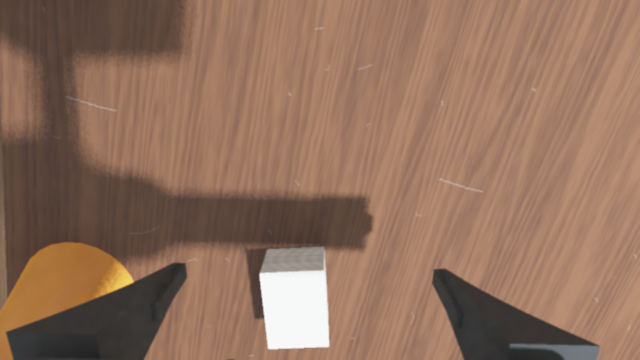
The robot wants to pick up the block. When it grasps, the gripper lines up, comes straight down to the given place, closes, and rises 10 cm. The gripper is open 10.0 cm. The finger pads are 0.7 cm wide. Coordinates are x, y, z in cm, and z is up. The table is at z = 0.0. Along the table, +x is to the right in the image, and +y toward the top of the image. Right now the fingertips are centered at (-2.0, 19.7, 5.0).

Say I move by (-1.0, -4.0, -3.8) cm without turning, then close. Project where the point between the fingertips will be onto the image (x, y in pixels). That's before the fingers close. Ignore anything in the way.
(295, 301)

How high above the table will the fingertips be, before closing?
1.3 cm

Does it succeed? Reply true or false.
true

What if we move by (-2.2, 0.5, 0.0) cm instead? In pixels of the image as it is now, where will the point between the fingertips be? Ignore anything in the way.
(254, 261)

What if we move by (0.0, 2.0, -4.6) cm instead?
(312, 190)
